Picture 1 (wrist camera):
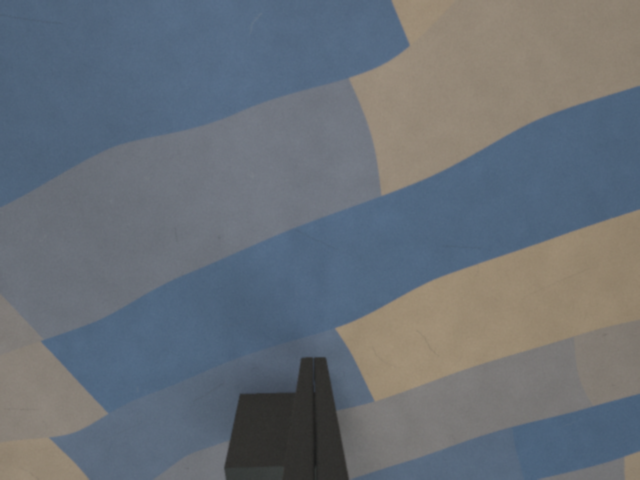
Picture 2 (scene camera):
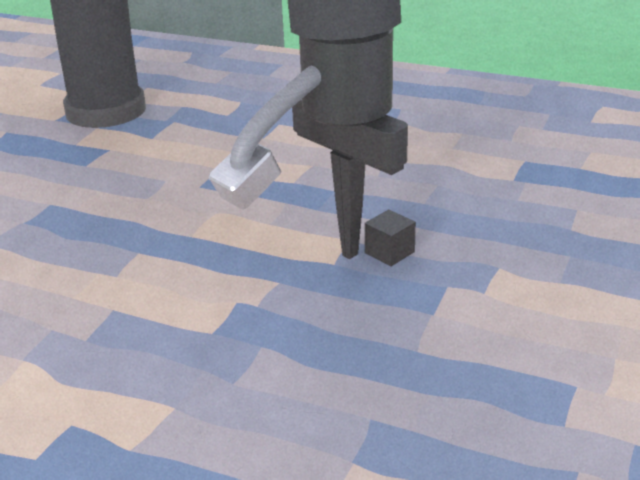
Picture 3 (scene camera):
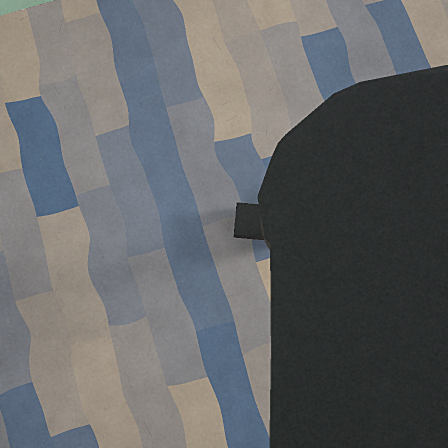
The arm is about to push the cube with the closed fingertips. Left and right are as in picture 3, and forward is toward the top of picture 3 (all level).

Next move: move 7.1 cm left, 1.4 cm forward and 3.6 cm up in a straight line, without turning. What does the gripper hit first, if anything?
The cube
